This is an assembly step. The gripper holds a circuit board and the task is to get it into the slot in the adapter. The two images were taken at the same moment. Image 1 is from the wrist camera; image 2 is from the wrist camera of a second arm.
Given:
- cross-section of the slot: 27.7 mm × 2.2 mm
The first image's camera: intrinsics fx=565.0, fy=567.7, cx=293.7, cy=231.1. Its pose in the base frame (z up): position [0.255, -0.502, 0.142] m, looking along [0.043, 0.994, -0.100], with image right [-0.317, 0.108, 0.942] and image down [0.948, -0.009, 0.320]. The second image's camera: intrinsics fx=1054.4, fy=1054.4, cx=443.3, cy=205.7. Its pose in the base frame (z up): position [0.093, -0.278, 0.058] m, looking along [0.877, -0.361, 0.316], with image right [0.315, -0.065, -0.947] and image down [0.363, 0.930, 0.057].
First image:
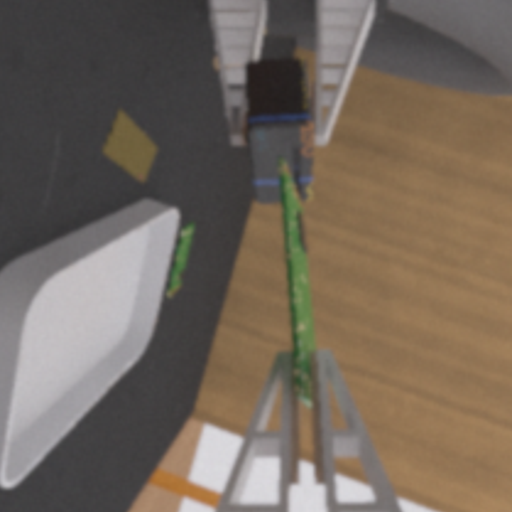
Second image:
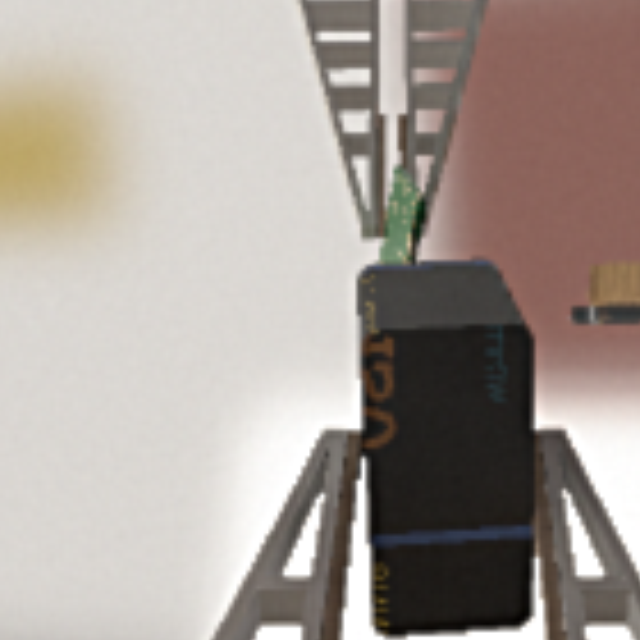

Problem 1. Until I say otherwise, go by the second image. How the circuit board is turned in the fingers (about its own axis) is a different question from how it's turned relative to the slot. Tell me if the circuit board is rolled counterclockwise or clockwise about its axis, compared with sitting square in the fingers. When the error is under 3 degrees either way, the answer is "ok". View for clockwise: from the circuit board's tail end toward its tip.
counterclockwise

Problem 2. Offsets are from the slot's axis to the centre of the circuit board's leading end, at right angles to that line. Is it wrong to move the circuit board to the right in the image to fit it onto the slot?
Yes

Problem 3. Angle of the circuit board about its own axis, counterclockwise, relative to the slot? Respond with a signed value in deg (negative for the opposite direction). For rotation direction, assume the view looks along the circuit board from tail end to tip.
12

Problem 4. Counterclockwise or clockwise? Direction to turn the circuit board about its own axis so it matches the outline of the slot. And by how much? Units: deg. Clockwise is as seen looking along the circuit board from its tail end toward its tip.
clockwise, 12 degrees

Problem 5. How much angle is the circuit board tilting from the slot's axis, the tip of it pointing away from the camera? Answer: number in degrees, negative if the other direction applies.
-5

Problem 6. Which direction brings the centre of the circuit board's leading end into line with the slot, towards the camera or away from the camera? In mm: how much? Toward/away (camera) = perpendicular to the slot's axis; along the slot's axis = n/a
away, 16.7 mm

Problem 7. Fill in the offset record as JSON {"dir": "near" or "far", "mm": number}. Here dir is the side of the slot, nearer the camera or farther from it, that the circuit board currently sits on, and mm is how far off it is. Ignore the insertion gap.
{"dir": "near", "mm": 16.7}

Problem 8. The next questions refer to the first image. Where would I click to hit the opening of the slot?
(296, 174)

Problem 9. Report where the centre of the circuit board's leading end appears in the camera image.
(290, 180)

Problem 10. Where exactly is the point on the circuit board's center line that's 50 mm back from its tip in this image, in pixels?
(304, 339)

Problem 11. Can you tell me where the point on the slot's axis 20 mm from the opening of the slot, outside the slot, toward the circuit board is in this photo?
(300, 222)

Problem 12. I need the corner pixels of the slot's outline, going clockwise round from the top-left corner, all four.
(293, 148), (299, 147), (300, 198), (294, 198)

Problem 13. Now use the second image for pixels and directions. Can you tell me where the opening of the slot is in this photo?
(399, 414)

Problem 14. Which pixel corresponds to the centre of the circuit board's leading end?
(409, 278)

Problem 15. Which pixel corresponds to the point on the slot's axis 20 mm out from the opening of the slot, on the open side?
(393, 367)

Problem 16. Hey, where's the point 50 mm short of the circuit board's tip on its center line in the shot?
(392, 233)

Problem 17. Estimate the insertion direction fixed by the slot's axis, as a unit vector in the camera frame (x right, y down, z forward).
[0.09, 0.21, -0.97]

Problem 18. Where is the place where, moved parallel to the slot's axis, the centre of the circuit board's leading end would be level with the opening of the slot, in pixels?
(415, 307)

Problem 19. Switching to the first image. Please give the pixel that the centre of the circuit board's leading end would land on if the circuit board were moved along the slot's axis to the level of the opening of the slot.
(287, 141)
